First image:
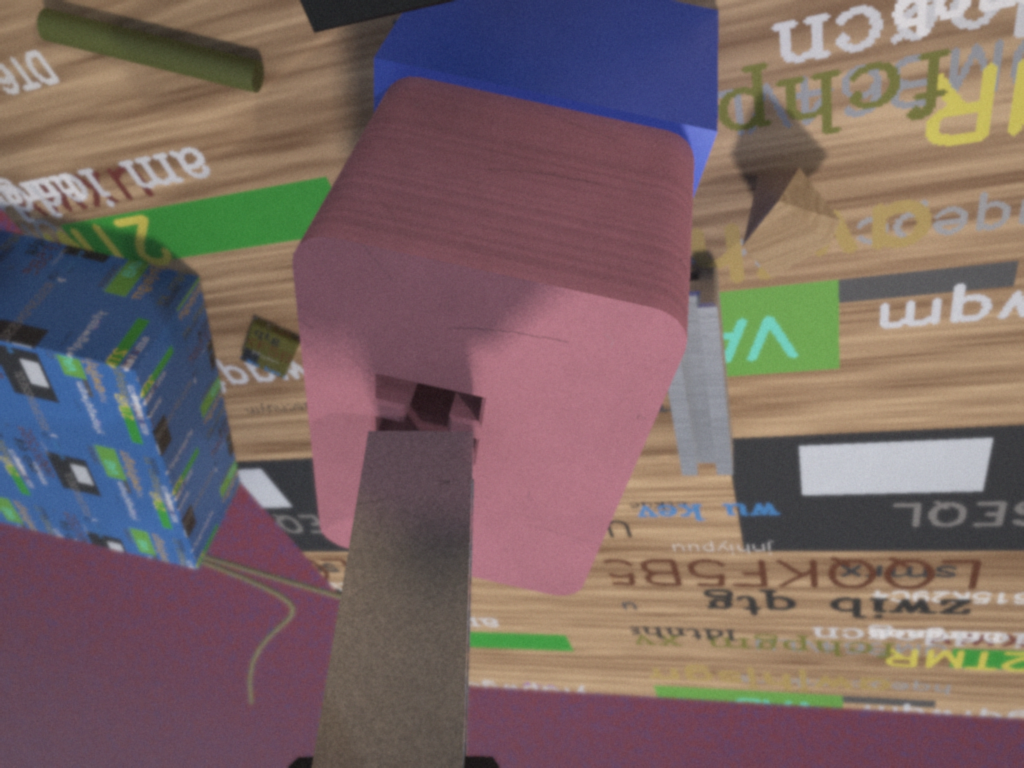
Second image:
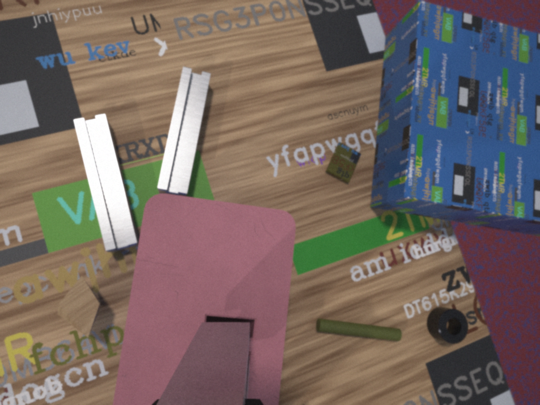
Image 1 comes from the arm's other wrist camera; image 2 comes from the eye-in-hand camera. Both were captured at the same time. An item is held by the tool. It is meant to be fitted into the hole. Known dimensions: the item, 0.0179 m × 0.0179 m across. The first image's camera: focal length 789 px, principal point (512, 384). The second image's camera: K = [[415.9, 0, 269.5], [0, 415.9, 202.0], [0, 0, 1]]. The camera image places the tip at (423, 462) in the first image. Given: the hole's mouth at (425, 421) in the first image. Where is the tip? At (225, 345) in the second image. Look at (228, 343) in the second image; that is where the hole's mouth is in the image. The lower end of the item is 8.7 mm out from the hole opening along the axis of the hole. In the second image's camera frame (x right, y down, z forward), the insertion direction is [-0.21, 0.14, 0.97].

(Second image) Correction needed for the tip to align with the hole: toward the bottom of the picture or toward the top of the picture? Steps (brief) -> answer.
Tip at (225, 345), hole at (228, 343)
Gap along the axis ≈ 8.7 mm
Pushed straight in, it lands at (223, 341)
Its miss has a component of 1.8 px toward the top of the picture
Scale that way ≈ 2.62 px/mm
Offset = 1.8 / 2.62 = 0.7 mm
Answer: Down

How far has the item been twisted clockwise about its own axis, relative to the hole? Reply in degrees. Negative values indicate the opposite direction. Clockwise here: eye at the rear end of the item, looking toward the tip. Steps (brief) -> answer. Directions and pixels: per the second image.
Across its tip, its midline runs from (204, 345) to (247, 345)
Matched to the hole, that would run from (204, 343) to (247, 348)
So it's rolled about 7° anticlockwise
Answer: -7

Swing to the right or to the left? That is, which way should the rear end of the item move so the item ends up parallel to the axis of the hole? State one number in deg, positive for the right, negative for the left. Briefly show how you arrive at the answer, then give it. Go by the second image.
Tip at (225, 345)
30 mm back along its center line: (218, 375)
If it were straight, that would be at (236, 364)
The difference has a component of 18.3 px to the left
At about 3.28 px/mm, that's 18.3 / 3.28 = 5.6 mm
Its rear end leans asin(5.6 / 30) = 11° that way, so its tip points to the right
Answer: 11

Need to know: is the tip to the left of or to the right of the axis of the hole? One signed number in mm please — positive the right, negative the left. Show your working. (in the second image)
Tip at (225, 345), hole at (228, 343)
Gap along the axis ≈ 8.7 mm
Pushed straight in, it lands at (223, 341)
Its miss has a component of 4.8 px to the left
Scale that way ≈ 2.53 px/mm
Offset = 4.8 / 2.53 = 1.9 mm
Answer: -1.9

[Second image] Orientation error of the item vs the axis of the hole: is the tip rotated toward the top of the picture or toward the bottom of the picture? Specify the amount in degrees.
6° up

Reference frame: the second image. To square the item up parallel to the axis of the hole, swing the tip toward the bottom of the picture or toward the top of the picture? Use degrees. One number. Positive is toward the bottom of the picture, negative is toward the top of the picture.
6
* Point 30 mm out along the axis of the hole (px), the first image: (379, 562)
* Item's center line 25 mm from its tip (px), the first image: (412, 581)
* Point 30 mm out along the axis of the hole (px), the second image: (238, 360)
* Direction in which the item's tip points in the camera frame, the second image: [-0.03, 0.04, 1.00]
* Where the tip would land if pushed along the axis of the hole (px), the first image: (435, 425)
